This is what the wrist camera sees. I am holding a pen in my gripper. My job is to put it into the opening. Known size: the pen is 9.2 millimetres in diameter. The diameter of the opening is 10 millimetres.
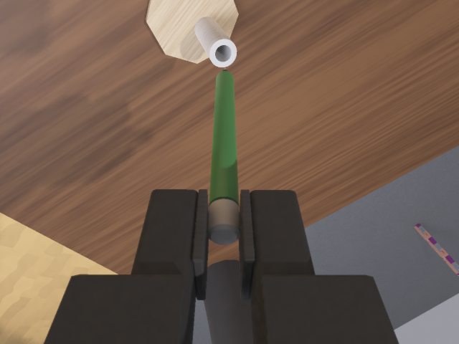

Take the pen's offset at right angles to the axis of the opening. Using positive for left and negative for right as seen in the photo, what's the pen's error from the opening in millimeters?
+3.9 mm
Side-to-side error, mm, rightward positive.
-3.9 mm
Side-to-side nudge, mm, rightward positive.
3.9 mm
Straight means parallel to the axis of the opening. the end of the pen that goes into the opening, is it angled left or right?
right
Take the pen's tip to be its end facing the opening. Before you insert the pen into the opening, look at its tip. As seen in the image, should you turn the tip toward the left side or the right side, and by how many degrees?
The left side, 15 degrees
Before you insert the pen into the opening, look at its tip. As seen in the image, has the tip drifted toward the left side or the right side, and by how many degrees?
The right side, 15 degrees
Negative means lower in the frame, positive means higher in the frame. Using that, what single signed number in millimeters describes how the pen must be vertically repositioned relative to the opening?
+1.4 mm
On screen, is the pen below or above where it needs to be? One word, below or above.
below
